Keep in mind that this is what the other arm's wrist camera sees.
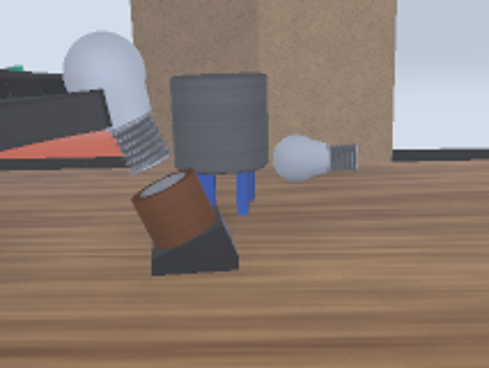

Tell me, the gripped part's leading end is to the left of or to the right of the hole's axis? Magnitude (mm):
Left, 0.1 mm
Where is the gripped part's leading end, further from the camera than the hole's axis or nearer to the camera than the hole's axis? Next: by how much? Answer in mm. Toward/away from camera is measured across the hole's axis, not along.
Hard to tell from this view: probably between 2.0 mm nearer and 13.0 mm further. A closer look or another angle would help.
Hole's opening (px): [162, 184]
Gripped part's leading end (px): [151, 163]
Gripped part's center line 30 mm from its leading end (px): [102, 68]
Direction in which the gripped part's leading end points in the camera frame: [0.42, 0.87, 0.25]
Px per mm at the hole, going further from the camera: 0.6
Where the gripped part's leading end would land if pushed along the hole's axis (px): [162, 184]
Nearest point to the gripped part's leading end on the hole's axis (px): [151, 163]
